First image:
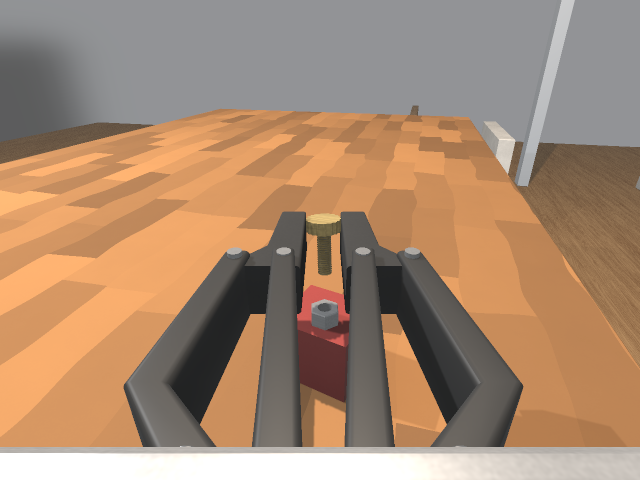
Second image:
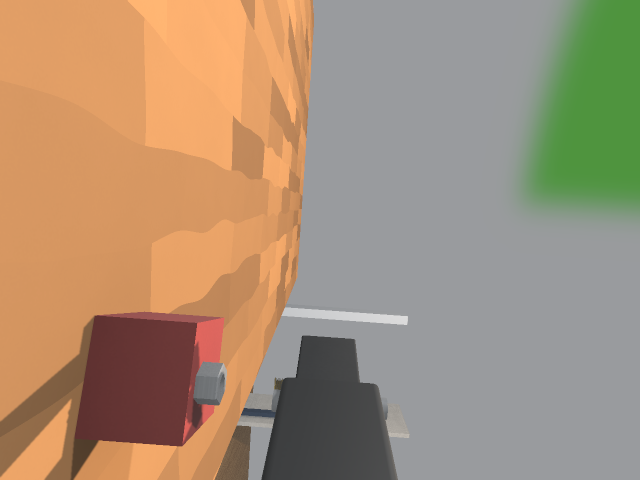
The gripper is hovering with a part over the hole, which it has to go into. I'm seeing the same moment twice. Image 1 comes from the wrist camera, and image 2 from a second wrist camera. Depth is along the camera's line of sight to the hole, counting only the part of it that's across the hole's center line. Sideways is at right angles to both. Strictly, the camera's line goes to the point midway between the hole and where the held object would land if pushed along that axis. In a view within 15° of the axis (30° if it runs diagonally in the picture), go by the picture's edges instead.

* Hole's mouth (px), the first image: [324, 307]
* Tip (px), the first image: [325, 272]
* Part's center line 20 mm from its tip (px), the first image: [323, 228]
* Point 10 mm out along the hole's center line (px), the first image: [324, 288]
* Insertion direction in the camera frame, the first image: [0.00, 0.90, 0.44]
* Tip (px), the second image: [274, 386]
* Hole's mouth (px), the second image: [222, 384]
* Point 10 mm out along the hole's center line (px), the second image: [252, 386]
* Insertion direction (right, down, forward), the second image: [-1.00, -0.07, 0.00]
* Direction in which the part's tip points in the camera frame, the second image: [-1.00, -0.01, -0.08]
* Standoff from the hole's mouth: 17.4 mm
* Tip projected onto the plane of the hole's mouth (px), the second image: [222, 382]
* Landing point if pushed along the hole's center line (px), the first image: [324, 306]
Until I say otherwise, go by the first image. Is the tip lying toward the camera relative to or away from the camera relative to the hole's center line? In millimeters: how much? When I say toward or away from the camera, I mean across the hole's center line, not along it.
Away, 0.7 mm
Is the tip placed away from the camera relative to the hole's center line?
Yes
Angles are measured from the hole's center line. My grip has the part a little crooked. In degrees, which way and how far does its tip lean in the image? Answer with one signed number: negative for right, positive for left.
-2°
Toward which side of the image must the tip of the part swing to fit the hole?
Left
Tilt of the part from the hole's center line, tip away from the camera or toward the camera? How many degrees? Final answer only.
Toward, 6 degrees
